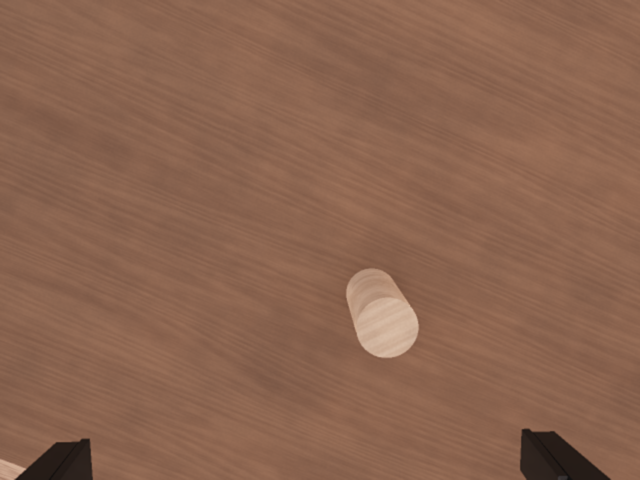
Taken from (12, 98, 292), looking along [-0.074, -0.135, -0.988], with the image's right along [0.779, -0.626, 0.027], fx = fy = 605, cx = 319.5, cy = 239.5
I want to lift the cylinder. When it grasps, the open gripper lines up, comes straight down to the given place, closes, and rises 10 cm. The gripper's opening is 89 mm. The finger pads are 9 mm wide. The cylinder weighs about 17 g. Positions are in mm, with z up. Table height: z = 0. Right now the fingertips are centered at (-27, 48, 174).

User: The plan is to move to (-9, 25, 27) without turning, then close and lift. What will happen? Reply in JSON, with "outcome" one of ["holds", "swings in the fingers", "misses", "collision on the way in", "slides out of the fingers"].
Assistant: {"outcome": "holds"}
